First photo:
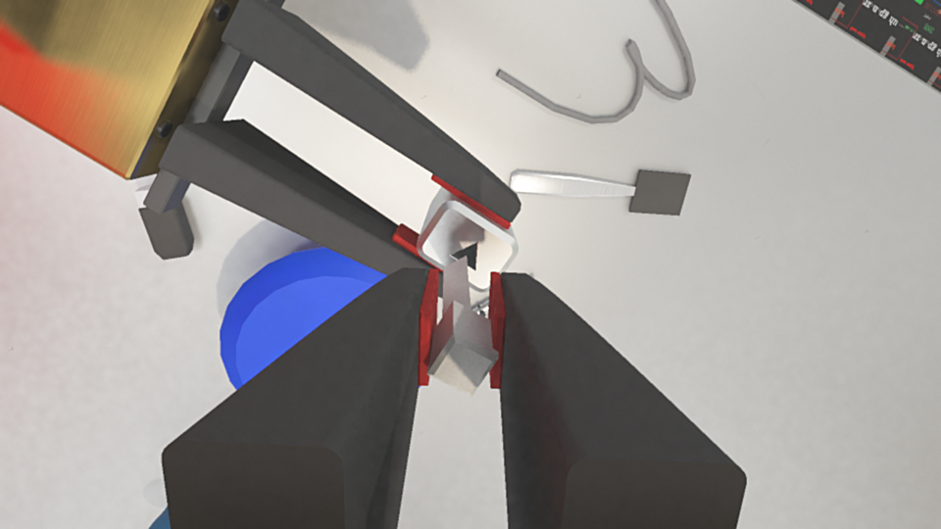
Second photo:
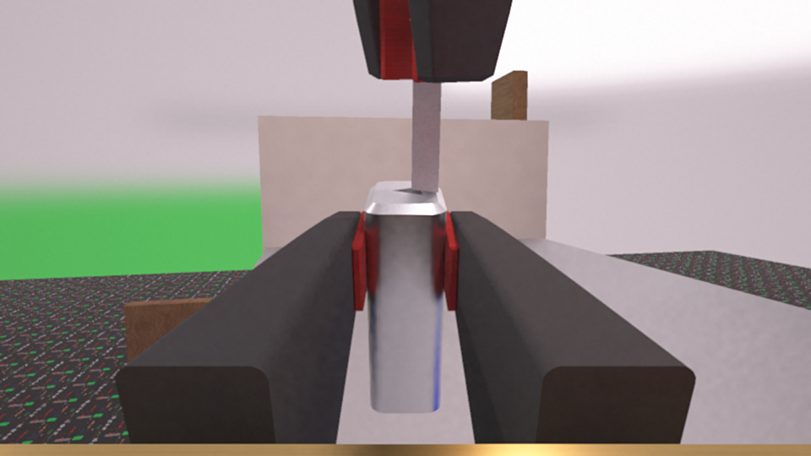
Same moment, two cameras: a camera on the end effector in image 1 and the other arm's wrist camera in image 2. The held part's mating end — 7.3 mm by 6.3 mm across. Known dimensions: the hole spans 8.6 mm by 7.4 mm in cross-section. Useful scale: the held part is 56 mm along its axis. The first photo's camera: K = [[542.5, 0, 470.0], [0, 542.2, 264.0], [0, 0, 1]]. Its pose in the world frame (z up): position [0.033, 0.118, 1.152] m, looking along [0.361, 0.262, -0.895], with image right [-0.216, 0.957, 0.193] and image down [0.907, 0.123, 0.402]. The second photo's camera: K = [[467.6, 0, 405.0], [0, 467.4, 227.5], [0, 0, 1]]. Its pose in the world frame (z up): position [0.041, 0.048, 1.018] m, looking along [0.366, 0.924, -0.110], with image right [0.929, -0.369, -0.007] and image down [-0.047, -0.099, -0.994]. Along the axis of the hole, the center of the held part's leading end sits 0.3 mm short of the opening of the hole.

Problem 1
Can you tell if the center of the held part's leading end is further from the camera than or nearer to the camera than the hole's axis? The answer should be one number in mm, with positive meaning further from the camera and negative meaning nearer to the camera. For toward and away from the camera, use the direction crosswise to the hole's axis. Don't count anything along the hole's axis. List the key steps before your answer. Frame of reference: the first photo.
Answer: The first photo: tip at (458, 267), hole at (467, 256)
The second photo: tip at (428, 189), hole at (411, 190)
Let g be the gap along the axis, d the offset away from the first photo's camera, and s the offset to the right in the first photo
s ≈ -2.4 mm
In the first photo it looks 3.2 mm out along the axis: 0.28 g + 0.96 d + 0.03 s = 3.2
In the second photo it looks 0.2 mm out along the axis: 0.97 g + 0.14 d + 0.21 s = 0.2
Solving: g = 0.2 mm, d = 3.3 mm
Answer: 3.3
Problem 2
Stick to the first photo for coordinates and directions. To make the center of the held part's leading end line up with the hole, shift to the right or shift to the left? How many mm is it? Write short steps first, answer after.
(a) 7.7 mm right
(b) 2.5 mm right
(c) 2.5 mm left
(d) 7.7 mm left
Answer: Tip at (458, 267), hole at (467, 256)
Gap along the axis ≈ 0.3 mm
Pushed straight in, it lands at (458, 267)
Its miss has a component of 8.7 px to the left
Scale that way ≈ 3.54 px/mm
Offset = 8.7 / 3.54 = 2.5 mm
Answer: b
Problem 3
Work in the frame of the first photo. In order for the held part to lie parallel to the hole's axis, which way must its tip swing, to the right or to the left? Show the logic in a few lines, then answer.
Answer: Tip at (458, 267)
50 mm back along its center line: (462, 352)
If it were straight, that would be at (455, 345)
The difference has a component of 7.2 px to the right
At about 5.13 px/mm, that's 7.2 / 5.13 = 1.4 mm
Its back end leans asin(1.4 / 50) = 2° that way, so its tip points to the left
Answer: Right
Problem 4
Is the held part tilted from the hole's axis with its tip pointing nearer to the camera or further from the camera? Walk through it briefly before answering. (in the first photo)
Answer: If it were straight, the held part would be seen about 18° from end-on
It's seen about 19° from end-on
Its back end leans 19 - 18 = 1° further from the camera, so its tip points nearer to the camera
Answer: Nearer
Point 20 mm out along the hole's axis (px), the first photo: (467, 279)
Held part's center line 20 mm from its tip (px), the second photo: (430, 107)
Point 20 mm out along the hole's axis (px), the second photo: (412, 108)
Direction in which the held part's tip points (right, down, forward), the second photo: [-0.01, 0.96, 0.29]
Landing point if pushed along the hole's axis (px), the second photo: (428, 190)
